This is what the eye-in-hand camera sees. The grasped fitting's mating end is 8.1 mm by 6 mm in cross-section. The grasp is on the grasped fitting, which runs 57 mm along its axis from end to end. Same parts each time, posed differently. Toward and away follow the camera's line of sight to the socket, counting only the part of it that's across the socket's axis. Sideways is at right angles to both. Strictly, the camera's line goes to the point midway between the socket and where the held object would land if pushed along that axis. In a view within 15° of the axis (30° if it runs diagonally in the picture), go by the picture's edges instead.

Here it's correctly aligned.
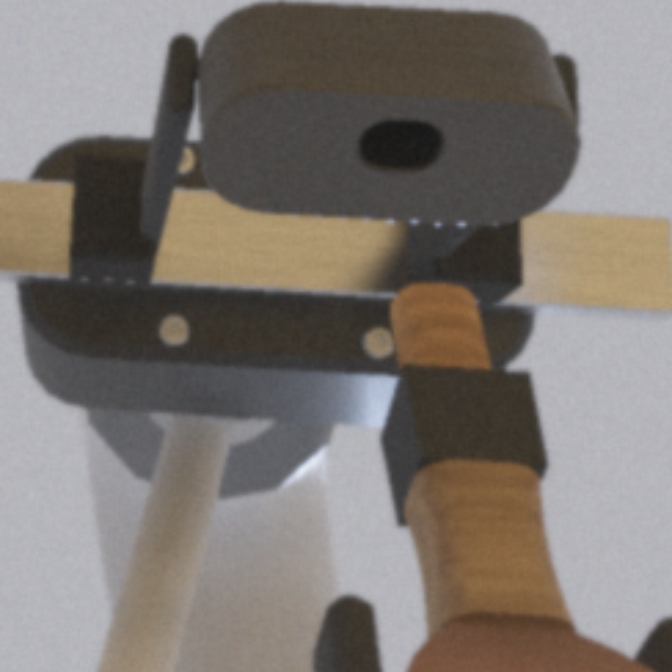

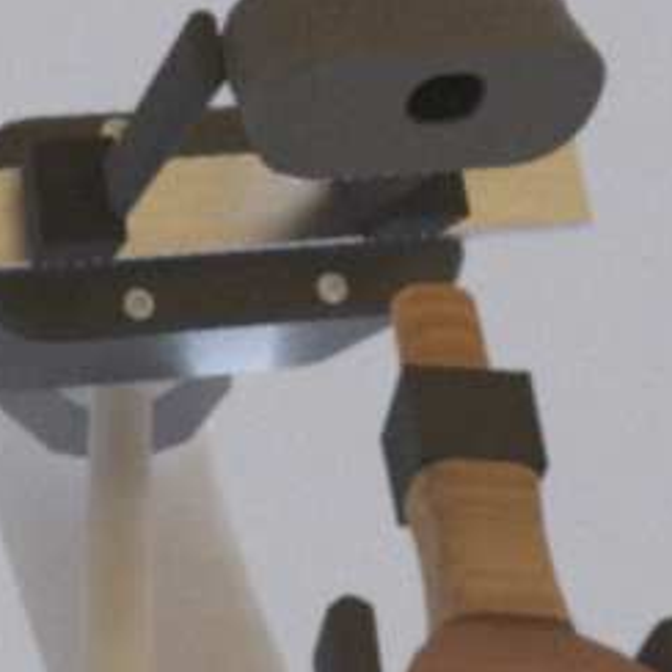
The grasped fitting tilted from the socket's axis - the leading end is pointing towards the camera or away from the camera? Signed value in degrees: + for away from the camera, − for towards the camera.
+8
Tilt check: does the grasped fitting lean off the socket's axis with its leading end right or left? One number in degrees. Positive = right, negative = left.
+10
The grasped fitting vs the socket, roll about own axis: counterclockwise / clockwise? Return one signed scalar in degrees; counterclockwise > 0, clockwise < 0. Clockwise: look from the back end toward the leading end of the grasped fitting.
+2
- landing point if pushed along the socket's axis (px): (339,118)

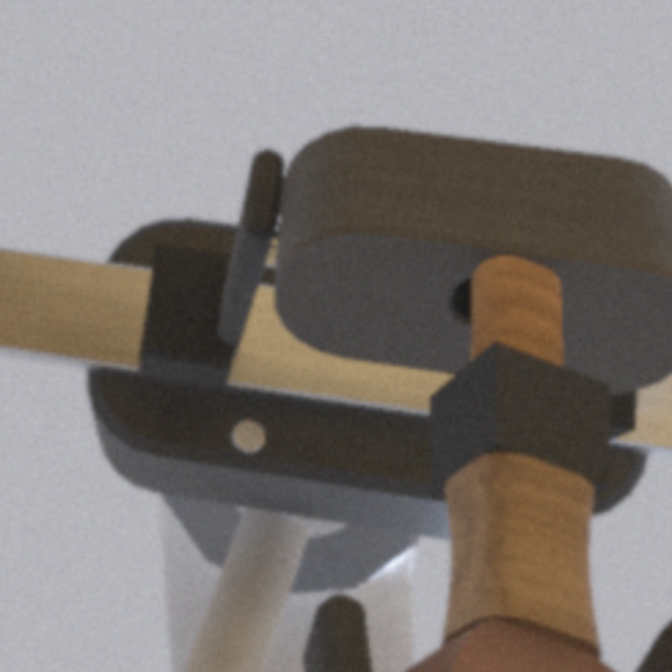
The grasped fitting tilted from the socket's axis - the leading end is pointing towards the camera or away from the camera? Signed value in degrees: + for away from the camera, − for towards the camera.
-7
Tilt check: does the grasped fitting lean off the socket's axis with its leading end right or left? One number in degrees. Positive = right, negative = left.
+4
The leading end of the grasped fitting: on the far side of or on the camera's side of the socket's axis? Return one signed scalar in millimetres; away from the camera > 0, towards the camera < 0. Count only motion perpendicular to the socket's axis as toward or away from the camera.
-5.5
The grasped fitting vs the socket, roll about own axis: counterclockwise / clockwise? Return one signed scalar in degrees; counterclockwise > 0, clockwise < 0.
-19
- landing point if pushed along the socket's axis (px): (514,261)

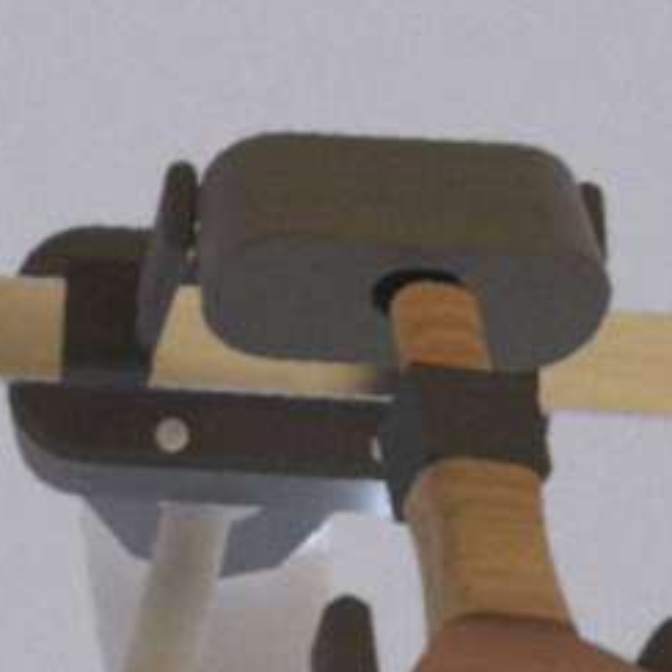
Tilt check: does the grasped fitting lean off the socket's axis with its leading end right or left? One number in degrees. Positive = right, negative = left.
0
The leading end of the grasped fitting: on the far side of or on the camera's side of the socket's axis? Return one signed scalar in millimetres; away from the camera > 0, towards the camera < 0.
-3.6
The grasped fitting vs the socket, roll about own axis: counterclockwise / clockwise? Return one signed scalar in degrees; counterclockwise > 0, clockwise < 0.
-6
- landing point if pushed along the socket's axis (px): (424,268)

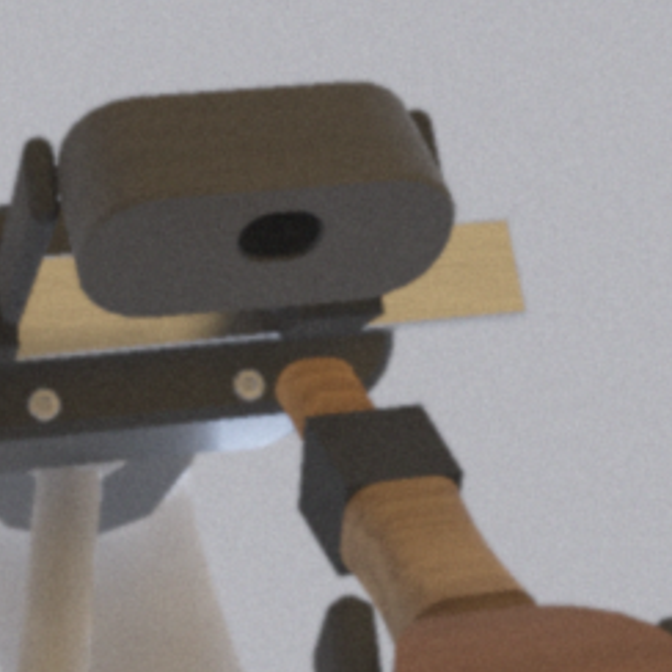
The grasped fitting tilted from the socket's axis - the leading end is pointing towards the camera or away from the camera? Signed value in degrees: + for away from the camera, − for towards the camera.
+15
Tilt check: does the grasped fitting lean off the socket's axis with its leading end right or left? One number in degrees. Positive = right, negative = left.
-7
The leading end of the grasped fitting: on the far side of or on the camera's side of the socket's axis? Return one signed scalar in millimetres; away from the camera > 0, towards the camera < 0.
+5.4
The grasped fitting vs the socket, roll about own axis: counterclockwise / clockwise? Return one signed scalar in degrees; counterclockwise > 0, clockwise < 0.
0
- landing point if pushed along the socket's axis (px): (274,275)

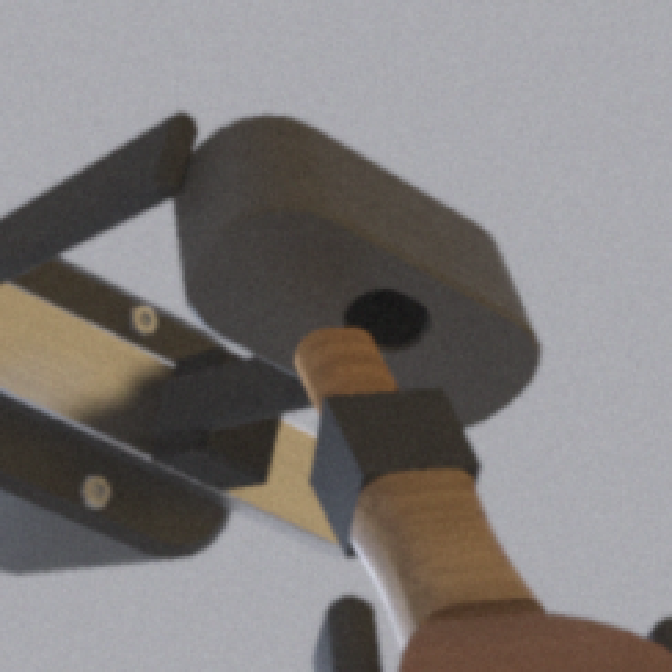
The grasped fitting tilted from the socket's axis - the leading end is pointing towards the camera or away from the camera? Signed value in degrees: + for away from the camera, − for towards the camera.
+2
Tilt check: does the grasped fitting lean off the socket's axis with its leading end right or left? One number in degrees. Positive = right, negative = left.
-8
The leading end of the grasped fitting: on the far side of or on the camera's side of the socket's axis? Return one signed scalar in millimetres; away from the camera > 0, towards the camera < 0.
-2.7
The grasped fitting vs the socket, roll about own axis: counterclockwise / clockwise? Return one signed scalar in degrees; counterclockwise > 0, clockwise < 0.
+32
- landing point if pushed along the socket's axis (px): (324,316)

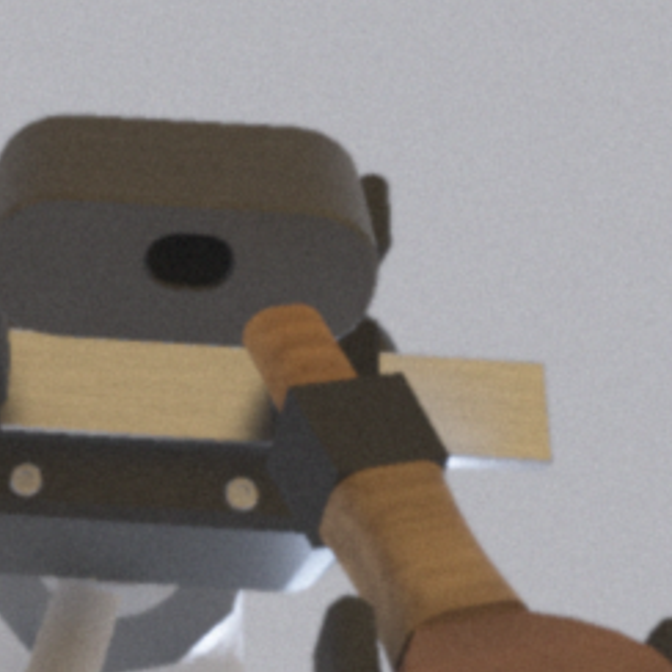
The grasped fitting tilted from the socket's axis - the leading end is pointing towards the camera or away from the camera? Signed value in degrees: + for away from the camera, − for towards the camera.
-6
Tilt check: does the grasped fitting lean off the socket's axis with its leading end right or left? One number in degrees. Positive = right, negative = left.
-17
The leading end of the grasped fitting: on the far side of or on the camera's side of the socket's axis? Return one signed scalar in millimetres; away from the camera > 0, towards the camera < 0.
+1.6
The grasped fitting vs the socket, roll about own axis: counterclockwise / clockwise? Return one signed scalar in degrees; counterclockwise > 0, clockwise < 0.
-3
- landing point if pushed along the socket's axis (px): (272,267)

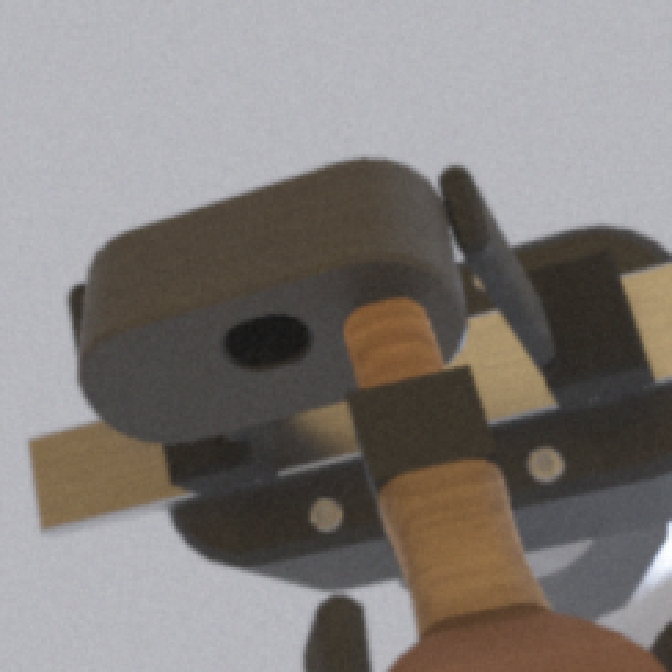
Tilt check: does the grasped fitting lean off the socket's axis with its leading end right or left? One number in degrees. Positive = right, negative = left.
-7
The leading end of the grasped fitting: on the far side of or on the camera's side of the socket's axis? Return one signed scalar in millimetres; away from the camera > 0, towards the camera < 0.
-4.0
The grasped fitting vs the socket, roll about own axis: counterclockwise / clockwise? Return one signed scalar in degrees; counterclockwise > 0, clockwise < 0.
-9
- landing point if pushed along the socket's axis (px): (381,306)
